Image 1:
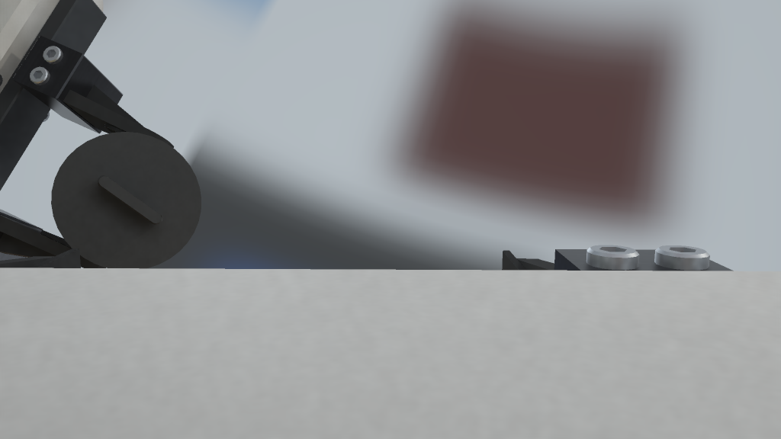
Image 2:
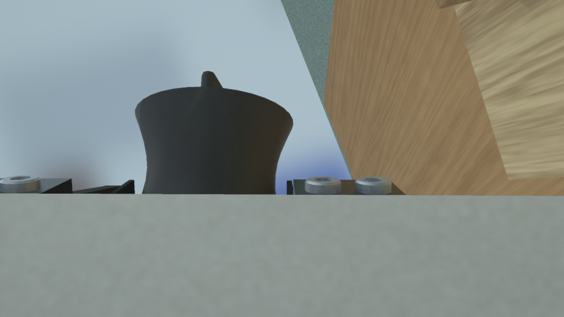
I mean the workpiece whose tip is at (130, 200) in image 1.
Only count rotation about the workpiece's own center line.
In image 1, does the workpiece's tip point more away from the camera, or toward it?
toward

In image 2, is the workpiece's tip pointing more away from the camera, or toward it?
away

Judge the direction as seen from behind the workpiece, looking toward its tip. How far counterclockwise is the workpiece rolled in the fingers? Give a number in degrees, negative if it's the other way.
9.4

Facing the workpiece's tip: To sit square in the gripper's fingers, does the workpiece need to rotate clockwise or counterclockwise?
counterclockwise

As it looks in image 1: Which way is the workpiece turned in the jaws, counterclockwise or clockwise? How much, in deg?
clockwise, 9.4 degrees
